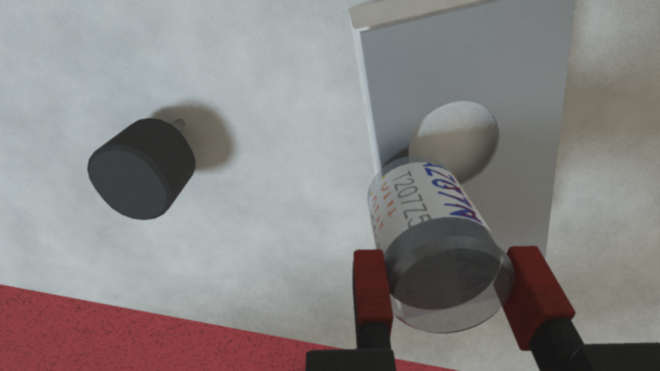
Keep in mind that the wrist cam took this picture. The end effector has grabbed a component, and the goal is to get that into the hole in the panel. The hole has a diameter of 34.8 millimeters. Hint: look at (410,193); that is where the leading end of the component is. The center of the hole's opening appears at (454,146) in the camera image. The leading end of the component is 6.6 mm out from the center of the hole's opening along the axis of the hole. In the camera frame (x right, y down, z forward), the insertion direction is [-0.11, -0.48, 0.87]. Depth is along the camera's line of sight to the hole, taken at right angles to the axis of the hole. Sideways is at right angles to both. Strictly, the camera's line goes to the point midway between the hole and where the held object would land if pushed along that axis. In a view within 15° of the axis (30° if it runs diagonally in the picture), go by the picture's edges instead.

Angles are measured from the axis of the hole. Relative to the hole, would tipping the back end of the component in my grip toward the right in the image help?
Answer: Yes
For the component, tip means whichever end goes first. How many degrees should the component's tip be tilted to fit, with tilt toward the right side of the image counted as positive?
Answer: -4°
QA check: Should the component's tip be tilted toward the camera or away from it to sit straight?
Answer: The tip should be tilted 4° toward the camera.
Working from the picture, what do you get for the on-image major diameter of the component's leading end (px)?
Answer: 79 px
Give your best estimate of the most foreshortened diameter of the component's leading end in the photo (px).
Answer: 65 px
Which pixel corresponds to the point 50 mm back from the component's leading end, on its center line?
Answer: (450,290)
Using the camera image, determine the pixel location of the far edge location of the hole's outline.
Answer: (476,176)
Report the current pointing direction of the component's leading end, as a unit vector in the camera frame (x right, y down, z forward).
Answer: [-0.01, -0.47, 0.88]
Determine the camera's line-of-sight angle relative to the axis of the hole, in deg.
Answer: 34°
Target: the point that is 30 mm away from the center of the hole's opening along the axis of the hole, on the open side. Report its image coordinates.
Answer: (494,185)
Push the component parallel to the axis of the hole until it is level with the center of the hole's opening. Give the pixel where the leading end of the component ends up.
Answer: (405,185)
